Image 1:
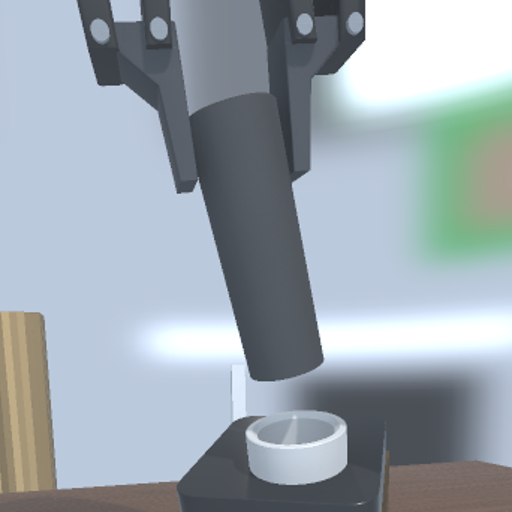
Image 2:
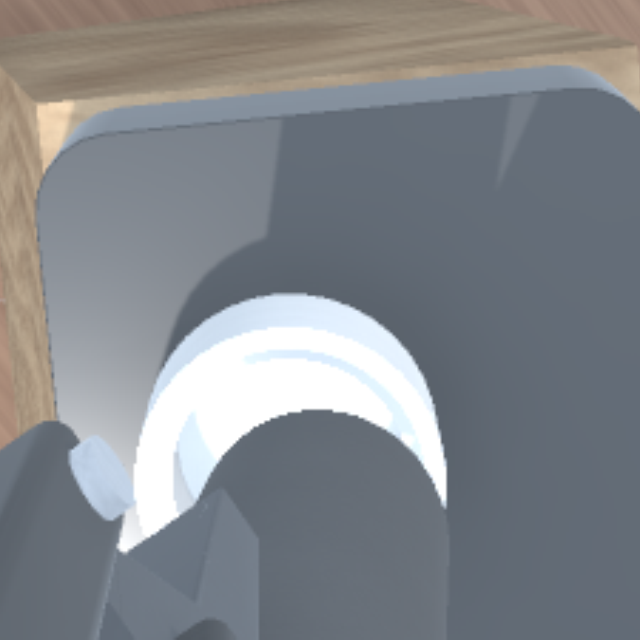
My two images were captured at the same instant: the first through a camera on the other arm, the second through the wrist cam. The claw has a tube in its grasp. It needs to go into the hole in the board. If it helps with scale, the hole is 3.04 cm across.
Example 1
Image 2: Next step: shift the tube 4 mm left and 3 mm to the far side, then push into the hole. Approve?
No. Tilt the tube's tail end 5° right and 6° to the far side, pivoting on its tip. Then make that move, and slide it straight in.
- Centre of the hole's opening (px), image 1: [295, 427]
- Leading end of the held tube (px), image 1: [286, 366]
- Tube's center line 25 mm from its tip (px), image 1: [271, 300]
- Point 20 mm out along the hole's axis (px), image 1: [291, 377]
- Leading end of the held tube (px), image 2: [321, 539]
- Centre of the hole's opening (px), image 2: [290, 483]
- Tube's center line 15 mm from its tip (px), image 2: [309, 585]
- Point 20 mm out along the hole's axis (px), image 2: [289, 554]
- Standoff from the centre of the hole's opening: 23 mm
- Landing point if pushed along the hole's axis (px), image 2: [319, 460]
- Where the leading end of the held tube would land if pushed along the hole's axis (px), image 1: [291, 423]
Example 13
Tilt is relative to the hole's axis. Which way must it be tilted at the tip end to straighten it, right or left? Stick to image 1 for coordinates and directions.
left
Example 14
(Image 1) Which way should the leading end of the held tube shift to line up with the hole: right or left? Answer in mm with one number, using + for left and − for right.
-2
